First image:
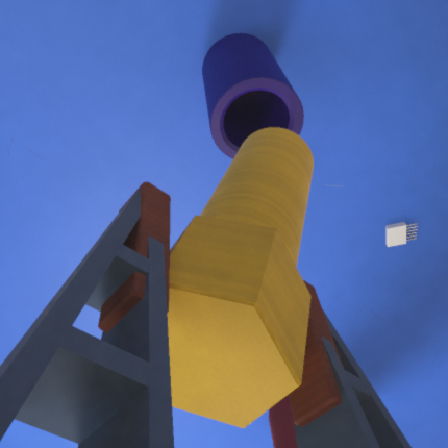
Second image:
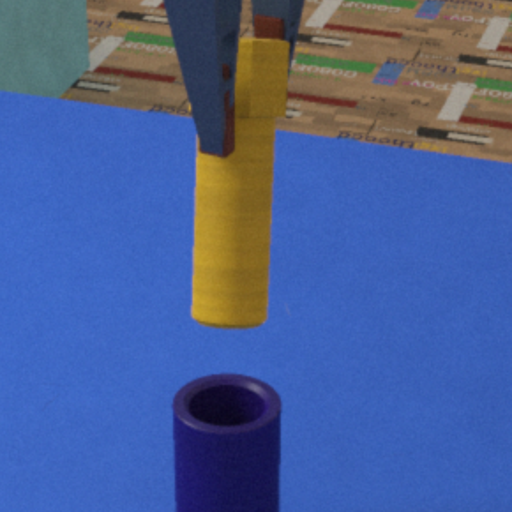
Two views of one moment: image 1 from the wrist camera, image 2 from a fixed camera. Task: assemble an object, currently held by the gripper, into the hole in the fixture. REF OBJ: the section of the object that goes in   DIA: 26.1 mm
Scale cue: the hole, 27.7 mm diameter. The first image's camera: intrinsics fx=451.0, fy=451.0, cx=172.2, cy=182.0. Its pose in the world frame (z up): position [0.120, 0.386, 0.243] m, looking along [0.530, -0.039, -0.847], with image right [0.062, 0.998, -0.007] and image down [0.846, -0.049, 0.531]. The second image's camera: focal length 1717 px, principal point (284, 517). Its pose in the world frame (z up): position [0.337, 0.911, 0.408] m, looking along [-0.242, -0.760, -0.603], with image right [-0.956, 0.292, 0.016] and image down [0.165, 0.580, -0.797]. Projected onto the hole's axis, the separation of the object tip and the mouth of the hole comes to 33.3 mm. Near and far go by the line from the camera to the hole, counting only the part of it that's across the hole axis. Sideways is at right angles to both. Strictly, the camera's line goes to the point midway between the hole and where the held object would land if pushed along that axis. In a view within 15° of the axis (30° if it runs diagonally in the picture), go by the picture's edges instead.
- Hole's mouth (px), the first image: (256, 123)
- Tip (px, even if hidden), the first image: (275, 161)
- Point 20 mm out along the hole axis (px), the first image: (264, 145)
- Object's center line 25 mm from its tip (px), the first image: (264, 191)
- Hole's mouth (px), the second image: (226, 402)
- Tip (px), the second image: (229, 323)
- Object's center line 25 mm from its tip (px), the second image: (232, 250)
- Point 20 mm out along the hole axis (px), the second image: (226, 354)
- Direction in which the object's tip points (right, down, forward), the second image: [-0.05, 0.95, 0.30]
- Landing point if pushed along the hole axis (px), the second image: (229, 403)
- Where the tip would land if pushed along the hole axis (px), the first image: (260, 121)
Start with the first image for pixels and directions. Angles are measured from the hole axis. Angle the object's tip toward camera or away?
toward
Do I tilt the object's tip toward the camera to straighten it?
Yes.
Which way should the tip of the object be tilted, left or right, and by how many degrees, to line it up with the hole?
Left, 15 degrees
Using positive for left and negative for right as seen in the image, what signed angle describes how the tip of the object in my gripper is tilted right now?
-15°
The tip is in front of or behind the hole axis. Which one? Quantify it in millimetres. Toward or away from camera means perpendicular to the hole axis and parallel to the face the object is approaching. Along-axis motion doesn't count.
0.1 mm in front
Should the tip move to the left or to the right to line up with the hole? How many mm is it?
1.6 mm left
